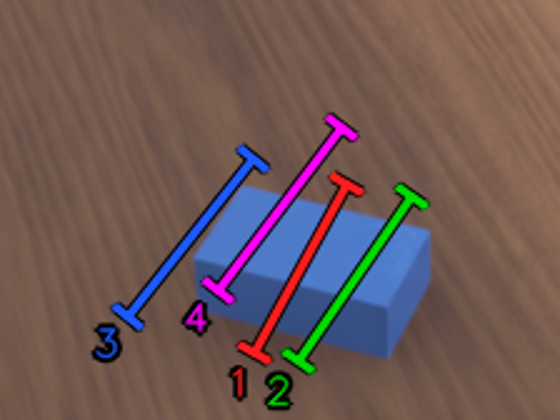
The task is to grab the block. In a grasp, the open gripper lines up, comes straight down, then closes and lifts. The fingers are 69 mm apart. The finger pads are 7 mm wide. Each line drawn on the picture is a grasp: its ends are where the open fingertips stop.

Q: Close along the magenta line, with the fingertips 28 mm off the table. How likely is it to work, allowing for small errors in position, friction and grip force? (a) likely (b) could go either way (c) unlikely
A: c
